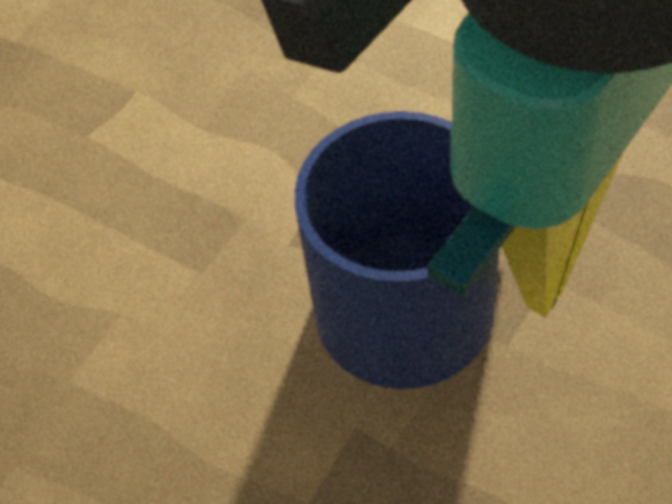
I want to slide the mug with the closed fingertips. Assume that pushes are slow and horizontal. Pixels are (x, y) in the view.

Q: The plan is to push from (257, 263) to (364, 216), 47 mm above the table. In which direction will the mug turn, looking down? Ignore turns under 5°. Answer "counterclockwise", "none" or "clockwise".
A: clockwise
